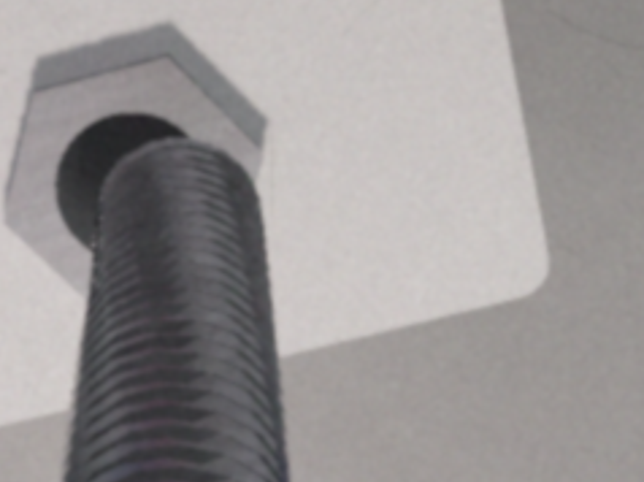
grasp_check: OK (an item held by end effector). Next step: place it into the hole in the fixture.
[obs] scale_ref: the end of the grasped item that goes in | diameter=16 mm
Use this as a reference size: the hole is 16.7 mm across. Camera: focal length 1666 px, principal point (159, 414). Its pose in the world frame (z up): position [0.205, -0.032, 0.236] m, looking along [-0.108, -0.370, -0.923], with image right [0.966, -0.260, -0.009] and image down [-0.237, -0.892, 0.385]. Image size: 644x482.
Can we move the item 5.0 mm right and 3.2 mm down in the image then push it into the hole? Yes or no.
No. That move goes the wrong way. Tilt the item's back end 6° up in the image, pivoting on its tip. Shift the item 5.0 mm left and 3.2 mm down in the image. Then push it straight in.
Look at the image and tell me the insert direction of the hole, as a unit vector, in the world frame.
[0.00, 0.00, -1.00]
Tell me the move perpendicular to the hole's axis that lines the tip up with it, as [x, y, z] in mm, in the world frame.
[-5.7, -1.8, 0.0]
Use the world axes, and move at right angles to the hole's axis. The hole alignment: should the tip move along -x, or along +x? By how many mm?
-x, 5.7 mm
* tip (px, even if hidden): (180, 213)
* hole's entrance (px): (132, 189)
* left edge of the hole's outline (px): (54, 189)
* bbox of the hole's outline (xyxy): [55, 112, 210, 263]
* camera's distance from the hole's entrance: 18.0 cm
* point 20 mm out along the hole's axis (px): (127, 243)
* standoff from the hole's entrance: 21.0 mm
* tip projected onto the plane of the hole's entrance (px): (179, 159)
